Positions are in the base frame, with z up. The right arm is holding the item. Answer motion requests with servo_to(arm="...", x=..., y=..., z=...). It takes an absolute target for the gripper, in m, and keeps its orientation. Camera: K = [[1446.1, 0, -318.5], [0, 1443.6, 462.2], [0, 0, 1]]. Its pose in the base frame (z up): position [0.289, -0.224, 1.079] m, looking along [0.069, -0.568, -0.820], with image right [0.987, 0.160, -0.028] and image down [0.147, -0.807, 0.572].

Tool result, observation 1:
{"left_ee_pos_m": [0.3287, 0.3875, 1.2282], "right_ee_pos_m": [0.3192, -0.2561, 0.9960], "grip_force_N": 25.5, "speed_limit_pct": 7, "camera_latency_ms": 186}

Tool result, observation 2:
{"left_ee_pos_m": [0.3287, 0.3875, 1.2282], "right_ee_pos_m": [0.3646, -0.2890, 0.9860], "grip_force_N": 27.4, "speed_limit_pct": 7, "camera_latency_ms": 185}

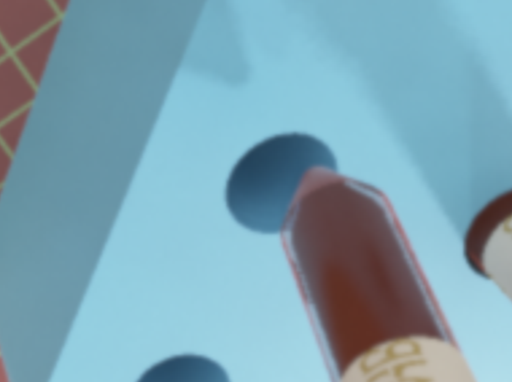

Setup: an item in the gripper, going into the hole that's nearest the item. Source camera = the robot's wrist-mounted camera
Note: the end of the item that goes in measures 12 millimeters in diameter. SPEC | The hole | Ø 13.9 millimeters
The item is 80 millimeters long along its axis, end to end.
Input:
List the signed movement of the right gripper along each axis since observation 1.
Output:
[0.0454, -0.0329, -0.0100]
